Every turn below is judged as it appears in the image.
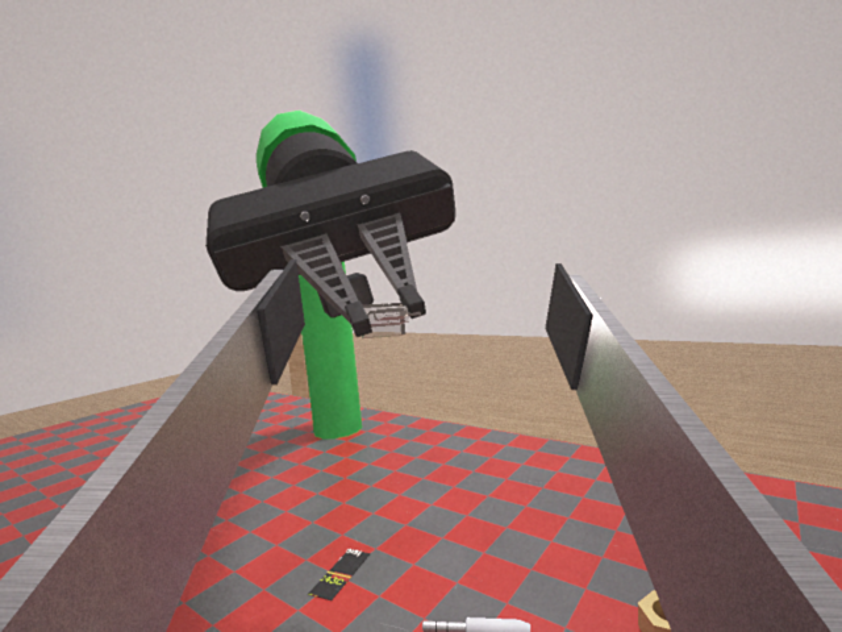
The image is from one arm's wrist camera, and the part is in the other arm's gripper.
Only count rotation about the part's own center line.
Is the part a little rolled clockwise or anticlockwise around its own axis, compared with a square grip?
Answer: Clockwise
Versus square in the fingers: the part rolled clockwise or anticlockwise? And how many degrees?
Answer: Clockwise, 14°
